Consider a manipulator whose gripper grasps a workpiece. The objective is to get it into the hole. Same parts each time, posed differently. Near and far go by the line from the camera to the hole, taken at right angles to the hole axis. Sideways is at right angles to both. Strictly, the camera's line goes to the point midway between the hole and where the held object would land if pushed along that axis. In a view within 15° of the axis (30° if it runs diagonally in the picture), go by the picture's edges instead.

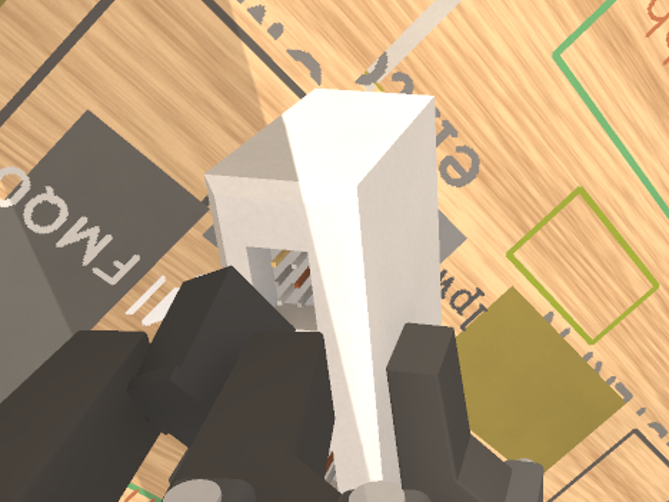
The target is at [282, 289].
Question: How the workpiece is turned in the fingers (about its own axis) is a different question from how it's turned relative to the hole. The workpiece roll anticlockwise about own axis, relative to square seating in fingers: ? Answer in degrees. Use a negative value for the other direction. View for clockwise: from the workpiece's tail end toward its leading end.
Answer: +29

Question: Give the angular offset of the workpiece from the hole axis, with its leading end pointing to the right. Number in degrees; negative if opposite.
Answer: -12

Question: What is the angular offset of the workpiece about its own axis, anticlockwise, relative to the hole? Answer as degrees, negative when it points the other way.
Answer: +27

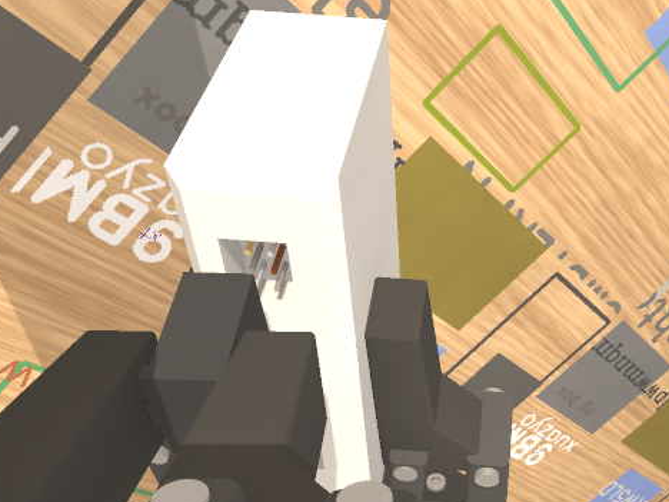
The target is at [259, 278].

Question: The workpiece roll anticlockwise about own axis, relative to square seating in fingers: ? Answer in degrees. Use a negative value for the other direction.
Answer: -2

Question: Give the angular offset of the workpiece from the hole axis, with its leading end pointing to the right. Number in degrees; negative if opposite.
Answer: -3

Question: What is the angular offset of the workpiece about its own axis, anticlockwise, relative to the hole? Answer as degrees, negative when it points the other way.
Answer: +2

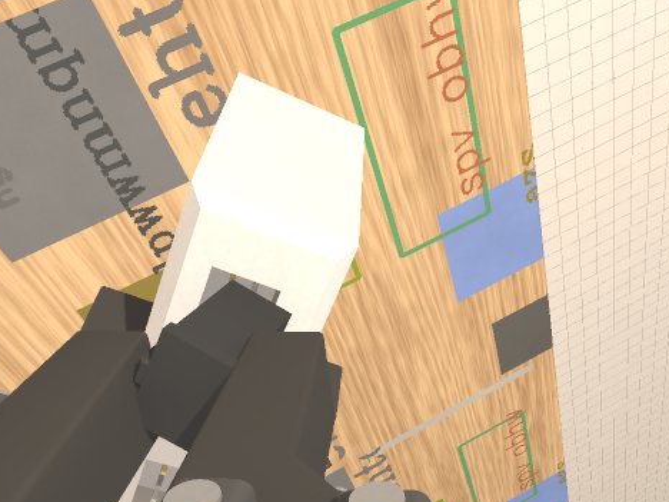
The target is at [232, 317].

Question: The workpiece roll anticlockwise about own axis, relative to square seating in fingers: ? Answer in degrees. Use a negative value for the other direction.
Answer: -30

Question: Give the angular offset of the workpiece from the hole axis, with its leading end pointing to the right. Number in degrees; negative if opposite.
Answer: +17

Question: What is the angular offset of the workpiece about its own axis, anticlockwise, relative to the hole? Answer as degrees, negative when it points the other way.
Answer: -2

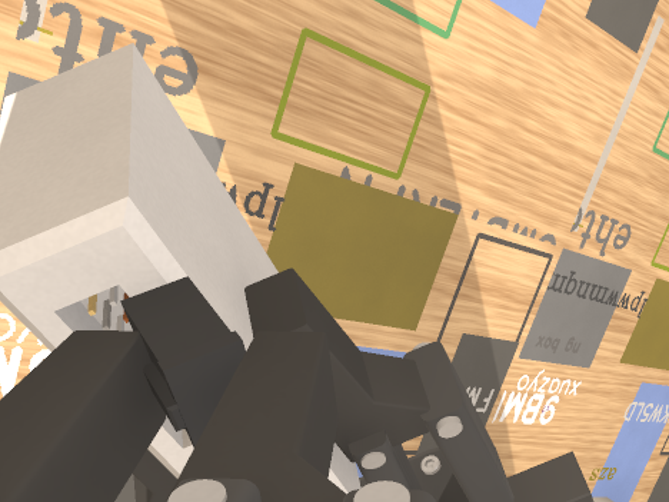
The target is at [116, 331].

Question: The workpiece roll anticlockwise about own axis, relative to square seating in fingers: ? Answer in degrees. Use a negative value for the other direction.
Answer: +3

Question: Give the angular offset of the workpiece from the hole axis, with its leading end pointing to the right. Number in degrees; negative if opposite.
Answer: -16

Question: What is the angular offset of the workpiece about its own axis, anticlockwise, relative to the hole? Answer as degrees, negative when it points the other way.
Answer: -15

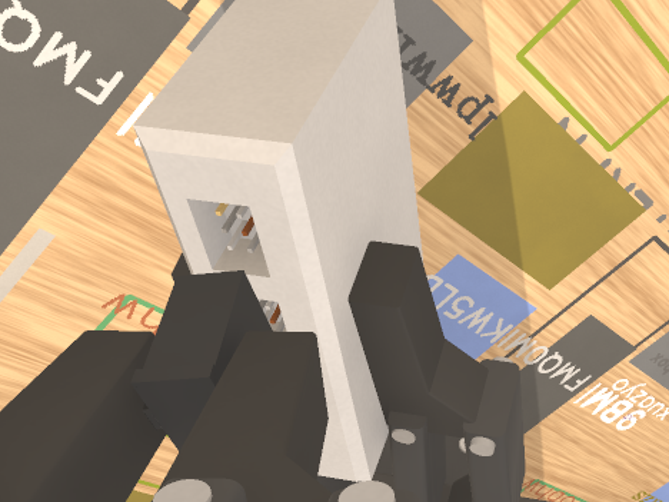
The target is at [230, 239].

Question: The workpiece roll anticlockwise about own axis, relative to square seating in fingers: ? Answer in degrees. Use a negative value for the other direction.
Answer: +7

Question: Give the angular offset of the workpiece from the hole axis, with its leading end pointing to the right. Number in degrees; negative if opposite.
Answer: -9

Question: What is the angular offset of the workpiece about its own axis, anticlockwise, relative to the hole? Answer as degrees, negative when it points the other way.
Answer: +7
